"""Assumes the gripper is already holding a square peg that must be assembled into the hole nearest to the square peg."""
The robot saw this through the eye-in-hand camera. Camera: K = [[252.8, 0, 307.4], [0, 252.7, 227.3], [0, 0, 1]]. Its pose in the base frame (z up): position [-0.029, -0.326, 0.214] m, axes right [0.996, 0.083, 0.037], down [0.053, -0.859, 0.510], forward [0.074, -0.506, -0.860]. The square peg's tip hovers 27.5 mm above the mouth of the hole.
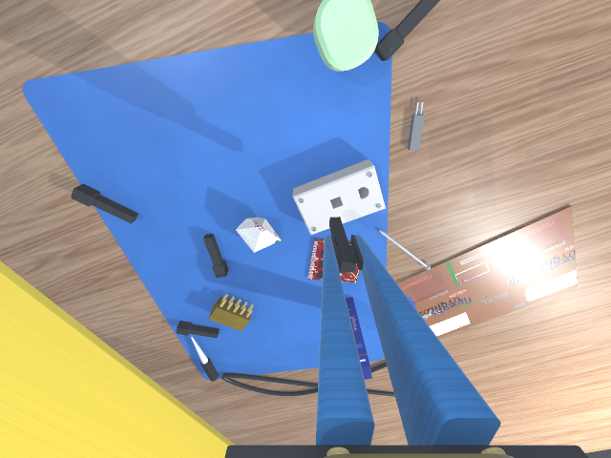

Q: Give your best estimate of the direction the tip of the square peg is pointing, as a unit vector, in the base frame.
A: [-0.06, 0.11, -0.99]

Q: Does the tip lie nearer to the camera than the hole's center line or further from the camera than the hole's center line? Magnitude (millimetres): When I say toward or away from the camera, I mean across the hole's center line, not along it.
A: Further, 1 mm

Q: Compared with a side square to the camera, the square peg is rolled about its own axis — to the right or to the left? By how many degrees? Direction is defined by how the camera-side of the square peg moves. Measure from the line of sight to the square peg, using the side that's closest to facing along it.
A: Unclear from this view: probably between 7° right and 36° right. I'd look again from closer, or from another side.

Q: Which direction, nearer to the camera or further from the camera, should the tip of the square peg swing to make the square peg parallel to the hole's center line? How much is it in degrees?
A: Further, 7°

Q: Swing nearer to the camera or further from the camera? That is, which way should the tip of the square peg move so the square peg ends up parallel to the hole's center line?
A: Further

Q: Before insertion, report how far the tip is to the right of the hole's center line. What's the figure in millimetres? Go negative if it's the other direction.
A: -6

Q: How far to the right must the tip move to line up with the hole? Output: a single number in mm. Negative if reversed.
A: 6

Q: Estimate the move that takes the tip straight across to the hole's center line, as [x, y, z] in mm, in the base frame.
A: [4.9, 2.9, 0.0]

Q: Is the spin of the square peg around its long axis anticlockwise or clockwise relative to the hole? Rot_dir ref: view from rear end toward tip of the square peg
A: Clockwise
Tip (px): x=334, y=221
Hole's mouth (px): x=336, y=202
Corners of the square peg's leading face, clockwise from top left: x=329, y=217, x=340, y=216, x=339, y=225, x=329, y=225
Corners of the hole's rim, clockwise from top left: x=329, y=200, x=339, y=196, x=343, y=205, x=333, y=208
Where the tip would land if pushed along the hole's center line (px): x=330, y=205
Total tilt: 7°
